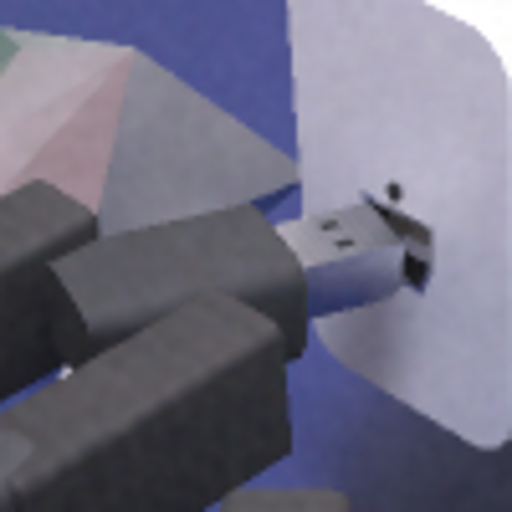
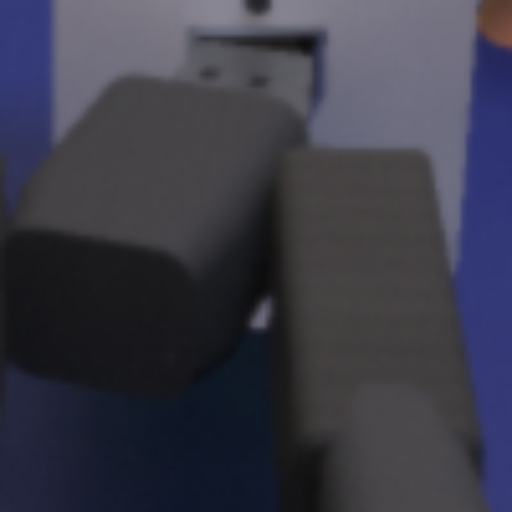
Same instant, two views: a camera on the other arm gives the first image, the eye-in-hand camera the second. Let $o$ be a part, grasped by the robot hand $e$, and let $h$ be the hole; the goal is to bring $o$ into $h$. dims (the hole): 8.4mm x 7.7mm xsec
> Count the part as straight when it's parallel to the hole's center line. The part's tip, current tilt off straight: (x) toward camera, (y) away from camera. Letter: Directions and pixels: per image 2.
y

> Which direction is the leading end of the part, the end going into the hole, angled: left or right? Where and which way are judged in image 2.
right

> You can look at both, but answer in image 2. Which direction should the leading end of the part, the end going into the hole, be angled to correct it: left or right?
left
